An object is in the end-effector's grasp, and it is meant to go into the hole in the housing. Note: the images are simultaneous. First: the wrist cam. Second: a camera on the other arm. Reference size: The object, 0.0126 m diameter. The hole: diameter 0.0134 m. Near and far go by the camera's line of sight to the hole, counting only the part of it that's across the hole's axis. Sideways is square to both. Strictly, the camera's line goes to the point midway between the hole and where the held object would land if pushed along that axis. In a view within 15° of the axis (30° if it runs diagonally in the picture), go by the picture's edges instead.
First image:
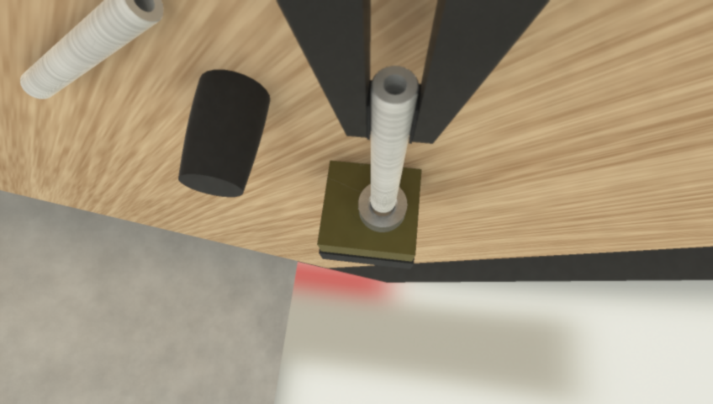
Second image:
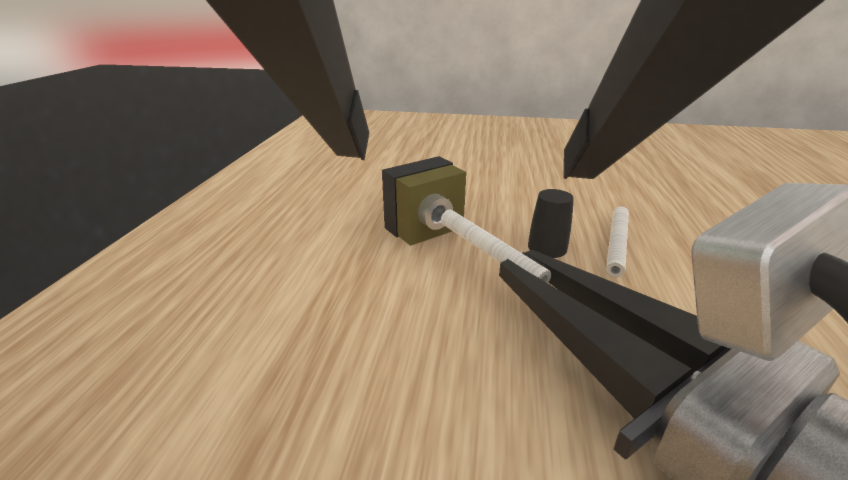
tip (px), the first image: [383, 200]
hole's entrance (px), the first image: [382, 203]
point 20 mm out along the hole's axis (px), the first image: [384, 190]
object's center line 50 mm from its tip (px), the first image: [387, 157]
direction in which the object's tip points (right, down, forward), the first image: [0.03, 0.32, 0.95]
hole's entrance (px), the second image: [439, 214]
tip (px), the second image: [447, 217]
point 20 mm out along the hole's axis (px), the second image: [455, 224]
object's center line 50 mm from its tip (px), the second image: [493, 246]
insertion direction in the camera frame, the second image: [-0.56, -0.42, 0.72]
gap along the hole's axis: 10.6 mm
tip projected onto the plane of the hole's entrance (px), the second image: [439, 212]
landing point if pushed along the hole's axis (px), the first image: [382, 207]

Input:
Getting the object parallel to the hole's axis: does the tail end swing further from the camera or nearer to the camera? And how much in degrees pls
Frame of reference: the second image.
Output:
0°

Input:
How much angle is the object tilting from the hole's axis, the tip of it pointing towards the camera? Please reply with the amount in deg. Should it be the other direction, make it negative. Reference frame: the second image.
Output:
0

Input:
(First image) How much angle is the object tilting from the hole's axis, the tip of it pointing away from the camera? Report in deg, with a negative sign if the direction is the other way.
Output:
0
